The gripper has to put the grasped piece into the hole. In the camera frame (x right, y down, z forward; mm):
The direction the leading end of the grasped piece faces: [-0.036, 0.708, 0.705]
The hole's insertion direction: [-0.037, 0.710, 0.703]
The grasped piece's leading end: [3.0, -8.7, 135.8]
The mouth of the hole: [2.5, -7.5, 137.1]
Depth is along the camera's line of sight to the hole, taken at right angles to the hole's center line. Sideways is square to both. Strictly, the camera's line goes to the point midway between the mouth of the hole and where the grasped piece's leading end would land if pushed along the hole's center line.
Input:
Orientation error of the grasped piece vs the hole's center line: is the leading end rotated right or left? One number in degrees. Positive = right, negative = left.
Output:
0
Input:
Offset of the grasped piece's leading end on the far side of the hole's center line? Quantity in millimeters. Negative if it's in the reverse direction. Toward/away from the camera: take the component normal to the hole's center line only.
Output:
0.0
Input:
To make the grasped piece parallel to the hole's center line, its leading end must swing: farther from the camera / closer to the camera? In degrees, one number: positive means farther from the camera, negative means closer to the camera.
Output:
0
